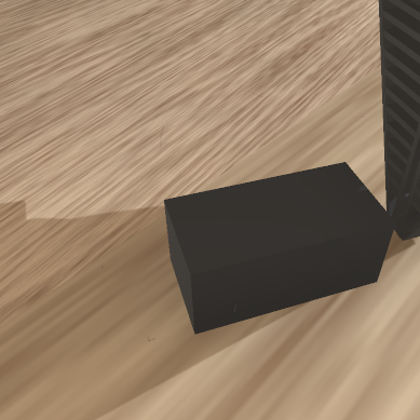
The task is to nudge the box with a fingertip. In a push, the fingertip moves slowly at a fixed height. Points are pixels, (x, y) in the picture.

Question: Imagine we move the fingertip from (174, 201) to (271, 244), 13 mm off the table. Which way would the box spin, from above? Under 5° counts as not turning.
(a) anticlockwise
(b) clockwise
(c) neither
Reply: a
